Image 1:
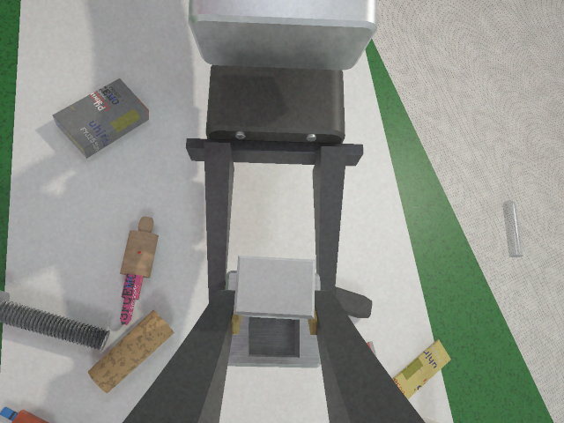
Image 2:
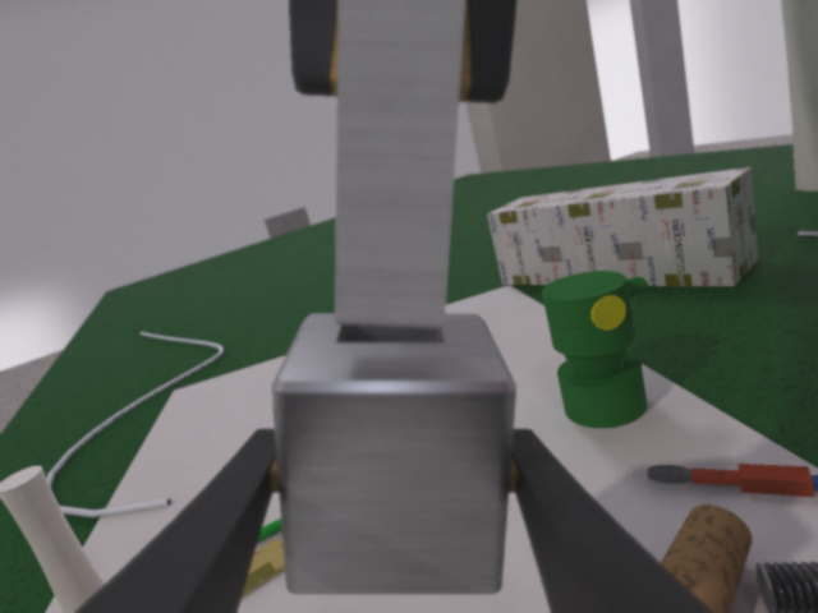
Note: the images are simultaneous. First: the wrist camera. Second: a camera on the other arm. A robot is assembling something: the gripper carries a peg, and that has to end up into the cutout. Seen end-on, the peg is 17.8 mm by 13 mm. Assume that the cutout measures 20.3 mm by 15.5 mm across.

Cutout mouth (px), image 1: [273, 336]
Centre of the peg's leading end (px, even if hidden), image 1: [274, 300]
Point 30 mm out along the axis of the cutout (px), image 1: [277, 335]
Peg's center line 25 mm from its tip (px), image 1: [275, 296]
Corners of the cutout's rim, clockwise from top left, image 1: [249, 315], [299, 316], [299, 357], [247, 356]
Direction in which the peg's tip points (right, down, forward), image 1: [0.01, 0.28, 0.96]
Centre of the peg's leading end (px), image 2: [390, 316]
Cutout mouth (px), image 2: [390, 329]
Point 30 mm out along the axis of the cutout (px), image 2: [390, 175]
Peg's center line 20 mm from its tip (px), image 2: [395, 200]
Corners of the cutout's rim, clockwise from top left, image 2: [343, 316], [438, 316], [444, 342], [335, 342]
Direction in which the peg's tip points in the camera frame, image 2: [-0.04, 0.97, 0.25]
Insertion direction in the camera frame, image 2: [0.00, 0.96, 0.29]
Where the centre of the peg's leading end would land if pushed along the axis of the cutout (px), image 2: [390, 353]
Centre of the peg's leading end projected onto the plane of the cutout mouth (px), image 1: [274, 302]
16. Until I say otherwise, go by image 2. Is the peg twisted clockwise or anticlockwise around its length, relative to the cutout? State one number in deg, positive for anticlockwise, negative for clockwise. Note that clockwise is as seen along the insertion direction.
-2
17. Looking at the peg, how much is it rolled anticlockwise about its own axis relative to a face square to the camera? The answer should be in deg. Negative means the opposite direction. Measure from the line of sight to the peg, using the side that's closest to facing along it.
-2
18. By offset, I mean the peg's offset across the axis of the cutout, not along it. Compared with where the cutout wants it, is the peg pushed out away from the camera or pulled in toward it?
Pulled in
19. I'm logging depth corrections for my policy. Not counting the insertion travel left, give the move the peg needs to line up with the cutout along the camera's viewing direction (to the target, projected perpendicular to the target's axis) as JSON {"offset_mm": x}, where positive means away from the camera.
{"offset_mm": 12.9}
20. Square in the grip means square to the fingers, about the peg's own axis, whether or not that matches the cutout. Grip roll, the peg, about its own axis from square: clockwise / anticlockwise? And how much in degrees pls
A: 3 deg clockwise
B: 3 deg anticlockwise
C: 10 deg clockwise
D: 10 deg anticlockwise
A
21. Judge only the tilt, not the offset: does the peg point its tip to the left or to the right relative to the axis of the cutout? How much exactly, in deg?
2 deg left
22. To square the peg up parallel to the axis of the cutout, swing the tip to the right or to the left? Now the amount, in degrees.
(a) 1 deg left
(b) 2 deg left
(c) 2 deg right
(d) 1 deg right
c
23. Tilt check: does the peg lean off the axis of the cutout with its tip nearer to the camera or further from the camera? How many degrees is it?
2 deg nearer
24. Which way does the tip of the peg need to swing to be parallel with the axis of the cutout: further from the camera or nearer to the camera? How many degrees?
2 deg further
